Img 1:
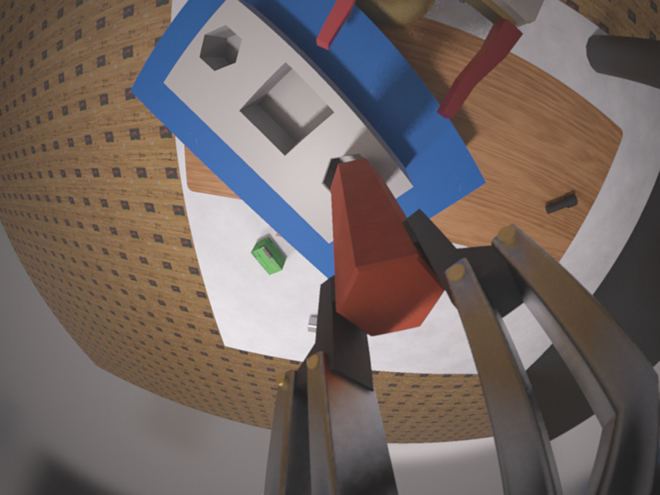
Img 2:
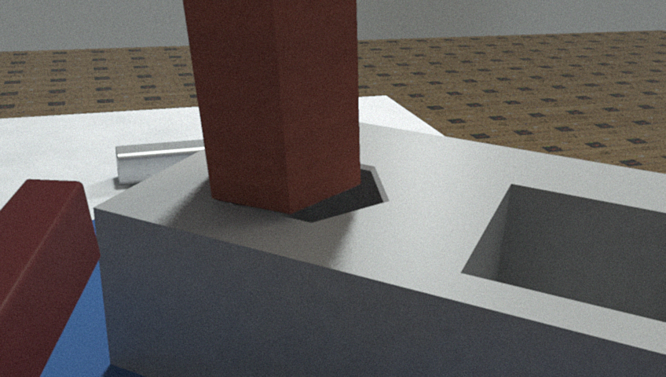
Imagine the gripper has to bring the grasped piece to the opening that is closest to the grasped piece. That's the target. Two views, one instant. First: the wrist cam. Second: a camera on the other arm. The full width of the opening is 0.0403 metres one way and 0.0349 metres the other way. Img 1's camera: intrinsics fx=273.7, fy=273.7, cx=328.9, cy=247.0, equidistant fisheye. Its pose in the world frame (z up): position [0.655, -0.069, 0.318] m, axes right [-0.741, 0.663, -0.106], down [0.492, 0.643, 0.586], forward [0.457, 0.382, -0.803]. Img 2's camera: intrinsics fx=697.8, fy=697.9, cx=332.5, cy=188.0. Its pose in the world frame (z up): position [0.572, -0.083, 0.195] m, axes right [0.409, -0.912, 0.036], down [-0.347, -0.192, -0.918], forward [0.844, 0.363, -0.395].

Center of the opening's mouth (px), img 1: (349, 179)
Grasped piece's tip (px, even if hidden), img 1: (356, 181)
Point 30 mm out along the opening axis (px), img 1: (347, 196)
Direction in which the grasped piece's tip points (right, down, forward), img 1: [-0.01, -0.52, 0.85]
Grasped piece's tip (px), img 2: (284, 174)
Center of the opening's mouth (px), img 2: (304, 183)
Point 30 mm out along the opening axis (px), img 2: (307, 57)
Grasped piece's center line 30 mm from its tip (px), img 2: (273, 50)
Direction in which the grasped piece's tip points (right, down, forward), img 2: [0.04, 0.86, 0.50]
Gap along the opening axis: 2.5 mm
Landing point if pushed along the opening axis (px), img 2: (284, 184)
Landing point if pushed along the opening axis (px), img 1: (356, 180)
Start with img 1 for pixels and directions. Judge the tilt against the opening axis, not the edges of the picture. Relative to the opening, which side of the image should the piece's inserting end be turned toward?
Right
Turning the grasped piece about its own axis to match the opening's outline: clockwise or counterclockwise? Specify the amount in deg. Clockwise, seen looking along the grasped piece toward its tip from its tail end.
Clockwise, 2 degrees
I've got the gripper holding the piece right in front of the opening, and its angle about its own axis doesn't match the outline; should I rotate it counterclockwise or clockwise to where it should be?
Rotate it 2° clockwise.
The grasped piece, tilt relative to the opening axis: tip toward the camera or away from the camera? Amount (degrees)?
Away, 5 degrees
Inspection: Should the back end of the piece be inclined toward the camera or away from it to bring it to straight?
The back end should be inclined 5° away from the camera.
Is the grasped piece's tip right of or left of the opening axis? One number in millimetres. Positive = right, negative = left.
4.9
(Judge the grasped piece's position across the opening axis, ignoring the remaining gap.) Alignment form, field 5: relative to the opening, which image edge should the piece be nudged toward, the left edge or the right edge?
Left edge
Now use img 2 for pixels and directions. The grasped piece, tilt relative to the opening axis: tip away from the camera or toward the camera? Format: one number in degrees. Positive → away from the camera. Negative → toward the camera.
7
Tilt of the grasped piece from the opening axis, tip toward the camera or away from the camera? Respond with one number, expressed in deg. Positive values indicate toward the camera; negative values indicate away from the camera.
-7
